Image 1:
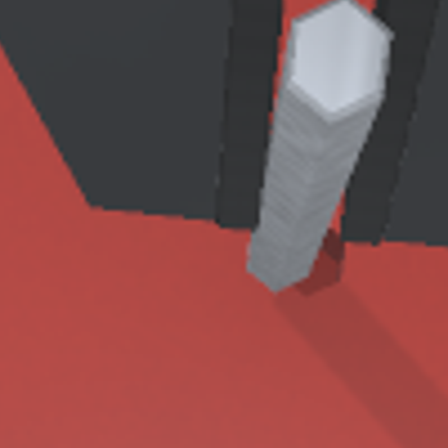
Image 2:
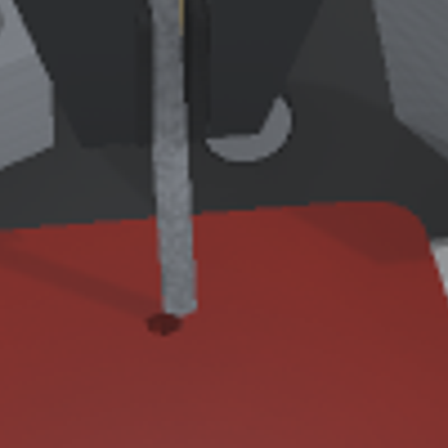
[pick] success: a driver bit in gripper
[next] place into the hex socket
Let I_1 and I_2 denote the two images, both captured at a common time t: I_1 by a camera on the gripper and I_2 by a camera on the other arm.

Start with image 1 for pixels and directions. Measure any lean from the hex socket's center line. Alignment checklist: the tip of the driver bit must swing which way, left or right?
right
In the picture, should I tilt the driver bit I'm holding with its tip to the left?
No
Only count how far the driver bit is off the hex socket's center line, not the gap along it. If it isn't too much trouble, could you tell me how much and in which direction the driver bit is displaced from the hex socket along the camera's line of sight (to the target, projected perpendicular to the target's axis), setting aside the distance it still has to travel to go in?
0.7 mm toward the camera
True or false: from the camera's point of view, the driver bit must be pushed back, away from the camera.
True
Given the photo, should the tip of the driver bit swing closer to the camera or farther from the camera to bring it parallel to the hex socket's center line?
closer
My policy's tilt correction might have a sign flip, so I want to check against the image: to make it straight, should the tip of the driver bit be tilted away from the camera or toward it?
The tip should be tilted toward the camera.
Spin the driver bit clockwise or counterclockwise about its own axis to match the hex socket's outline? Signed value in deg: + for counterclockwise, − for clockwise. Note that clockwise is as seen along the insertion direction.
0
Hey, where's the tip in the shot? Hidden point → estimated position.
(279,254)
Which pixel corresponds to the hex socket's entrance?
(311,256)
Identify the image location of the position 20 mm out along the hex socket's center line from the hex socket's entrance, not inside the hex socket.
(333,151)
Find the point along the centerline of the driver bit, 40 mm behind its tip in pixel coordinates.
(323,106)
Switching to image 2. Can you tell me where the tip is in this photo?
(179,308)
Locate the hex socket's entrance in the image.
(163,323)
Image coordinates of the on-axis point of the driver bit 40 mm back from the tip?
(161,16)
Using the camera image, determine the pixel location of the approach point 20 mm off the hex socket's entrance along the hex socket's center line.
(160,193)
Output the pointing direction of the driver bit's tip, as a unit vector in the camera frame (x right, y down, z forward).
[0.04, 0.84, 0.54]
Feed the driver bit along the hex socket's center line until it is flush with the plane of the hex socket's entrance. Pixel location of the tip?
(180,319)
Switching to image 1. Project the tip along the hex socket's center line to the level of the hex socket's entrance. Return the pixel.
(277,262)
